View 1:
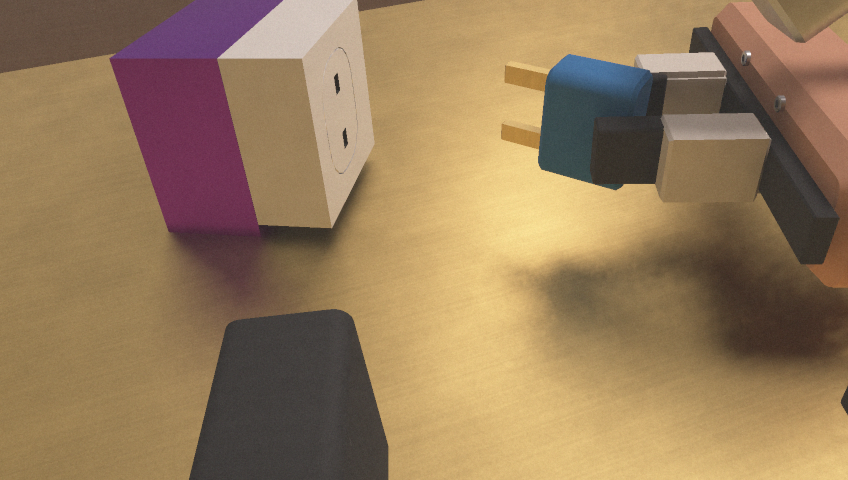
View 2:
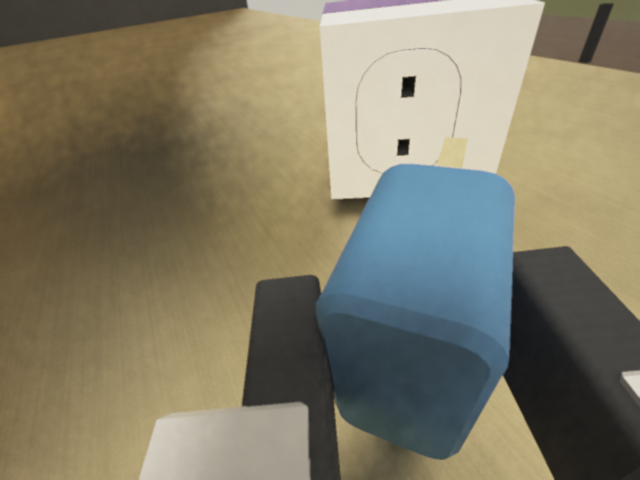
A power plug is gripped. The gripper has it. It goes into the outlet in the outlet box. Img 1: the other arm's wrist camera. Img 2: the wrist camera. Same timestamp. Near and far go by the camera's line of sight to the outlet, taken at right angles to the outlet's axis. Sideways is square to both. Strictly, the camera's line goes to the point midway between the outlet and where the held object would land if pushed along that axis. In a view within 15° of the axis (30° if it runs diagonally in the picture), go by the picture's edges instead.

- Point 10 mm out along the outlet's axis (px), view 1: (367, 112)
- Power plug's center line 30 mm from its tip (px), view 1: (586, 120)
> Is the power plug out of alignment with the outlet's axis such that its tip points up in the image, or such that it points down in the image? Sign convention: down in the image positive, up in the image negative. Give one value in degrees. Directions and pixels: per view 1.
-12
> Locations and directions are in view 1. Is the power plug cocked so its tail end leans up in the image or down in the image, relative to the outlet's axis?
Down
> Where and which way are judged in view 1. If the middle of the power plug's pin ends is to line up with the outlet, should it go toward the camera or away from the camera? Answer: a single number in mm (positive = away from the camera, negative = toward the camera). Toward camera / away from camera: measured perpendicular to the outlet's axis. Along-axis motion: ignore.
3
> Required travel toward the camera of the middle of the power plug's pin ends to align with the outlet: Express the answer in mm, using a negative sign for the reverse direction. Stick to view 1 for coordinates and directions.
-3
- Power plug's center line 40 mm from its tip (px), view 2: (405, 355)
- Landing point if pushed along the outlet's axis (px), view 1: (338, 99)
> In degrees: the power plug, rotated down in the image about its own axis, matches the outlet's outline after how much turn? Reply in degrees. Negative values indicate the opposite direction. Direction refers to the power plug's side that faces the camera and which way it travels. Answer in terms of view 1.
-1
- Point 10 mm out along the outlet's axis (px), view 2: (410, 129)
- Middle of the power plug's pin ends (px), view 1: (504, 101)
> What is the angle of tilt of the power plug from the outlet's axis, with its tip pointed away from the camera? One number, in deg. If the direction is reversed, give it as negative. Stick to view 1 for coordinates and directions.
17
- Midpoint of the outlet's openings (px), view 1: (341, 111)
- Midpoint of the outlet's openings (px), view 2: (405, 119)
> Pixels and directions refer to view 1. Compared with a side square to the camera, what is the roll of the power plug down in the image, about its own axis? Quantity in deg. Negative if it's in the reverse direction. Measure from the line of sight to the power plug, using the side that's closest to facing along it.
28
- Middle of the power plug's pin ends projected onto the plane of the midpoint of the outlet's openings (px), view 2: (404, 104)
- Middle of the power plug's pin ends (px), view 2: (446, 196)
